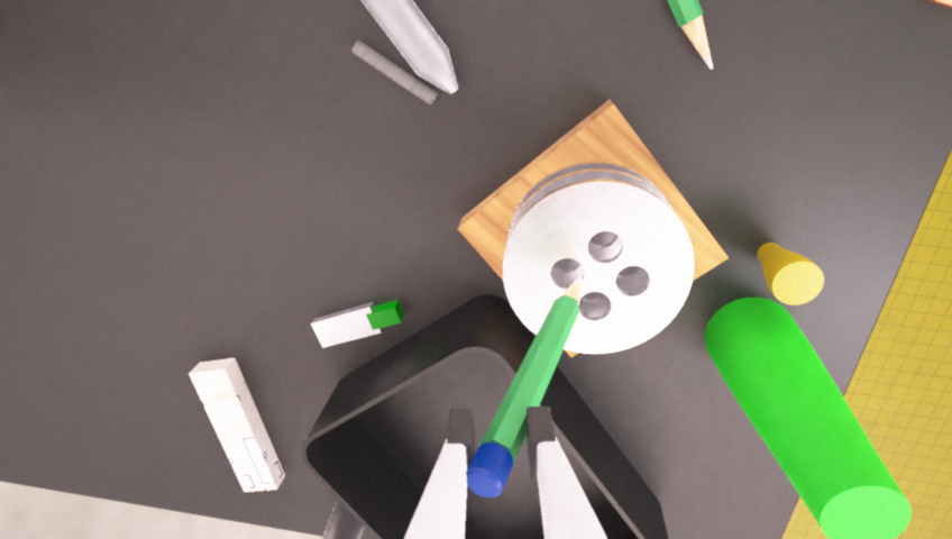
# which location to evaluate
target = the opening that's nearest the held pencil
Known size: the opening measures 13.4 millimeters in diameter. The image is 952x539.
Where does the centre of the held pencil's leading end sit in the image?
(580, 278)
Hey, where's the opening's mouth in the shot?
(567, 273)
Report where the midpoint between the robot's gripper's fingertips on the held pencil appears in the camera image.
(500, 425)
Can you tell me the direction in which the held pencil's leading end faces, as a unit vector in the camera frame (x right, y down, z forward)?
[0.38, -0.47, 0.80]
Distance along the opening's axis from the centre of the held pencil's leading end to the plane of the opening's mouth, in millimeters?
4.7 mm
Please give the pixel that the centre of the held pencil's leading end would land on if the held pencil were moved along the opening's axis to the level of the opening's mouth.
(579, 273)
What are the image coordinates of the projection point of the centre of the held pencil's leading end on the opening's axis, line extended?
(567, 278)
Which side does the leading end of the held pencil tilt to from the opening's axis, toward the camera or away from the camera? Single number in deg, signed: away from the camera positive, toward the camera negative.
-4
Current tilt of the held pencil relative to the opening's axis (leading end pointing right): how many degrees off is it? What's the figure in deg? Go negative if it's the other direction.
16
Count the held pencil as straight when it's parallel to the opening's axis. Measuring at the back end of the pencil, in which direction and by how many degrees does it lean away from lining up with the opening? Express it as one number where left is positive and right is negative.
+16°
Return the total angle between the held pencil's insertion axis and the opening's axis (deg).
16°
